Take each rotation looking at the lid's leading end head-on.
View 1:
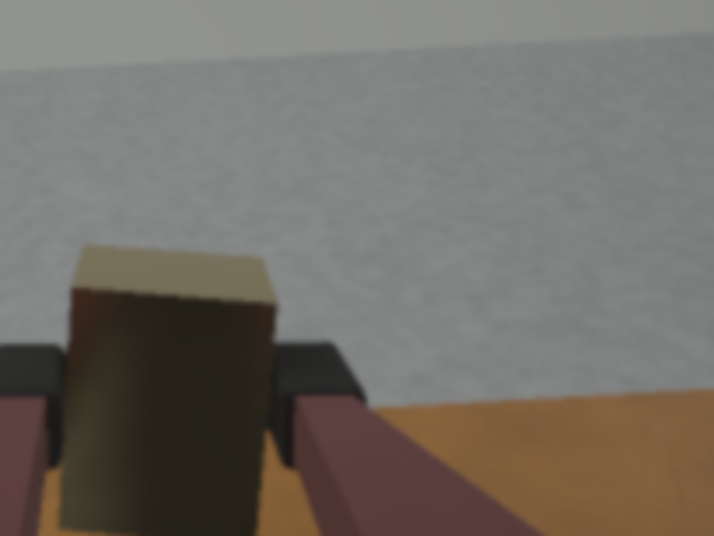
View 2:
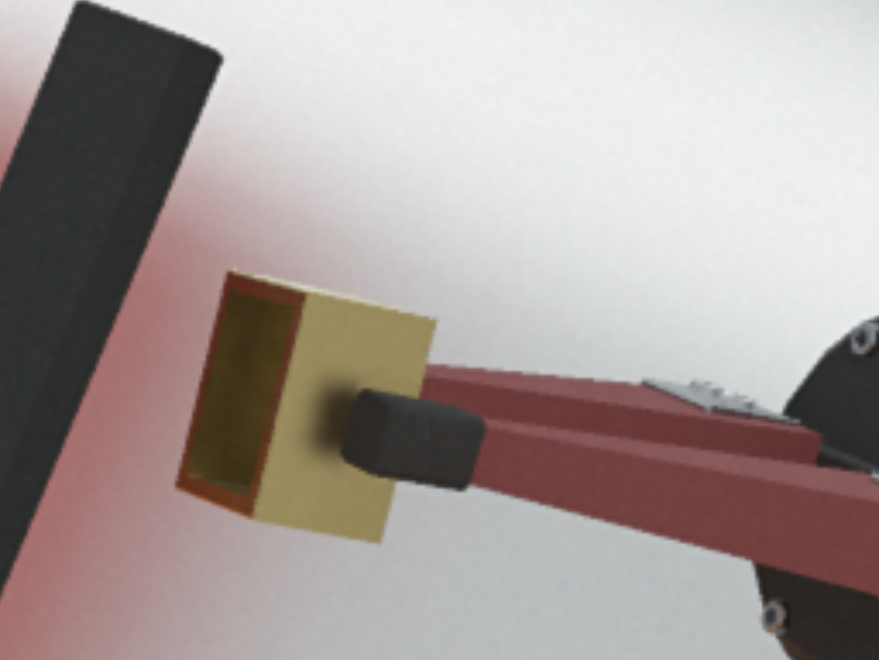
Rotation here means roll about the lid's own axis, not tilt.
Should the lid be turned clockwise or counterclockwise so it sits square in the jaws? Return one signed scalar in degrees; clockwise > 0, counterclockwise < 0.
5
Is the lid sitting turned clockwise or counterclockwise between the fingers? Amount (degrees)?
5 degrees counterclockwise
